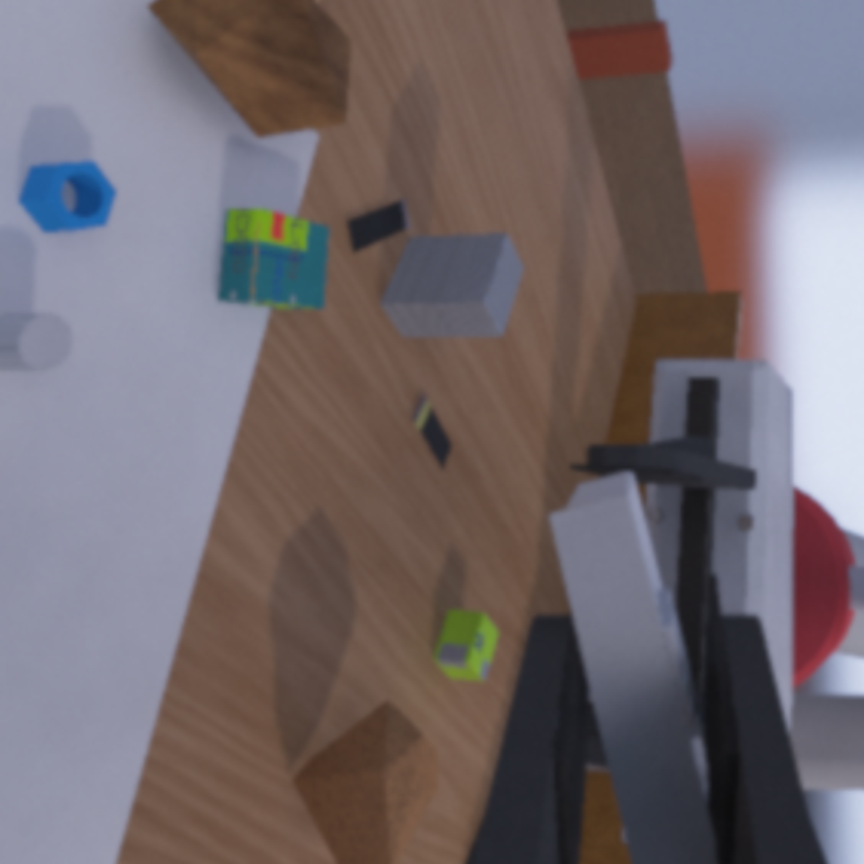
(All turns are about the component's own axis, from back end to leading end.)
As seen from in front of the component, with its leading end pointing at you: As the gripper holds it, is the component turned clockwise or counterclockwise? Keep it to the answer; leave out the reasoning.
Clockwise
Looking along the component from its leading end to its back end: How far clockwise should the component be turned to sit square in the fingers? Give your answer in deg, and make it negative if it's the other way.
-15
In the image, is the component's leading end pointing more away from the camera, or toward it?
Away
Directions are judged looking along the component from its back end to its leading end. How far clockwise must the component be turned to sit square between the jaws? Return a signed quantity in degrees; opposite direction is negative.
+15
